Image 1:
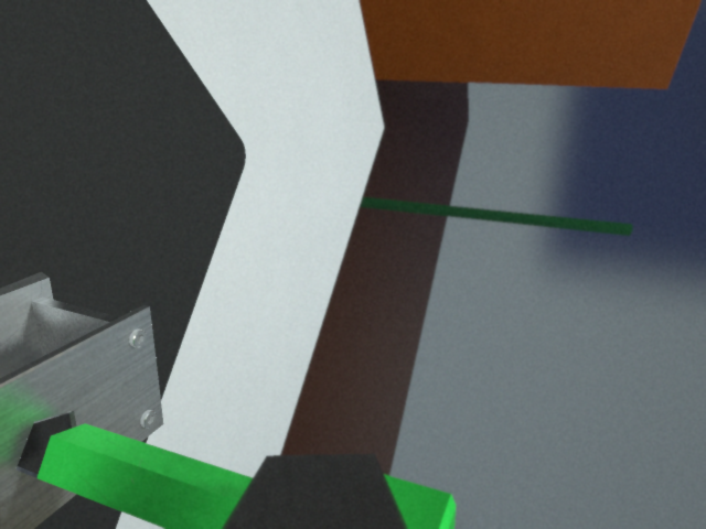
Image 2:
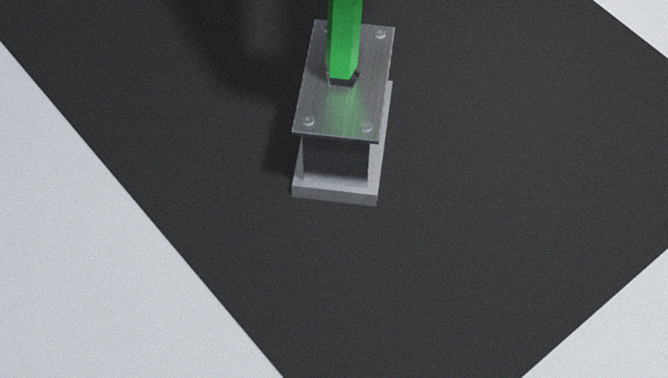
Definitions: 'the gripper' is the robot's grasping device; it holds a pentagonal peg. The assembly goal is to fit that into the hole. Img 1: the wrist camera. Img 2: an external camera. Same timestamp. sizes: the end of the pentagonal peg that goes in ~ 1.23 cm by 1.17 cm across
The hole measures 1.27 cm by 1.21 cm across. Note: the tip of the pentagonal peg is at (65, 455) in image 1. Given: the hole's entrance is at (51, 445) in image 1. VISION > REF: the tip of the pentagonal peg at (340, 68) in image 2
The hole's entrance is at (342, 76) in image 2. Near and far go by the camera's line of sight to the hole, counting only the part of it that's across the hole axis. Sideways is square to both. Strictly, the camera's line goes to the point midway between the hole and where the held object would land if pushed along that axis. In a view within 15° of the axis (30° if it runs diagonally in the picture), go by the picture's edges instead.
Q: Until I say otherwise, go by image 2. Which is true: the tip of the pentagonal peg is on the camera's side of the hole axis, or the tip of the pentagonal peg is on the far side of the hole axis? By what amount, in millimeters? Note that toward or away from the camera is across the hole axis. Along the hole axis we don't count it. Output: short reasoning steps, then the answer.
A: Image 2: tip at (340, 68), hole at (342, 76)
Image 1: tip at (65, 455), hole at (51, 445)
Let g be the gap along the axis, d the offset away from image 2's camera, and s the offset to the right in image 2
s ≈ -0.8 mm
In image 2 it looks 2.8 mm out along the axis: 0.67 g + 0.75 d = 2.8
In image 1 it looks 3.2 mm out along the axis: 0.72 g - 0.36 d - 0.59 s = 3.2
Solving: g = 3.9 mm, d = 0.2 mm
Answer: 0.2 mm to the far side
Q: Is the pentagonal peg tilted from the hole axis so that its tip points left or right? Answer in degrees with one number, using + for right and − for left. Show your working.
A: Tip at (340, 68)
30 mm back along its center line: (344, 13)
If it were straight, that would be at (341, 12)
The difference has a component of 3.0 px right
At about 2.77 px/mm, that's 3.0 / 2.77 = 1.1 mm
Its tail end leans asin(1.1 / 30) = 2° that way, so its tip points left
Answer: -2
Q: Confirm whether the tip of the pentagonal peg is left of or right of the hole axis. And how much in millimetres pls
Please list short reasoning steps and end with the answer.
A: Tip at (340, 68), hole at (342, 76)
Gap along the axis ≈ 3.9 mm
Pushed straight in, it lands at (340, 75)
Its miss has a component of 2.1 px left
Scale that way ≈ 2.56 px/mm
Offset = 2.1 / 2.56 = 0.8 mm
Answer: 0.8 mm left
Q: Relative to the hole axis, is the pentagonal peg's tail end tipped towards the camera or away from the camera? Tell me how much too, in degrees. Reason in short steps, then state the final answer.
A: If it were straight, the pentagonal peg would be seen about 42° from end-on
It's seen about 42° from end-on
Its tail end leans 42 - 42 = 0°
Answer: 0 degrees
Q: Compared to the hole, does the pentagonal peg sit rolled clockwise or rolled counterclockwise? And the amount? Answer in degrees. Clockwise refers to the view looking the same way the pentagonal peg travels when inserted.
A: 2 degrees counterclockwise
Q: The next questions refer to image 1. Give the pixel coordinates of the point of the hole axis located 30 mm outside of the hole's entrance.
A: (172, 493)
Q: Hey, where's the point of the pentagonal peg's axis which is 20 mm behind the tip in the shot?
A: (145, 483)
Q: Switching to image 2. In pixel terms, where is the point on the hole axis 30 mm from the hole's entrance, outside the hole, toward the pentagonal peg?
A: (343, 21)
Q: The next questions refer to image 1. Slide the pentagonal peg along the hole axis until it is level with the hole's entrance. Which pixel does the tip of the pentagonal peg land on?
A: (51, 449)
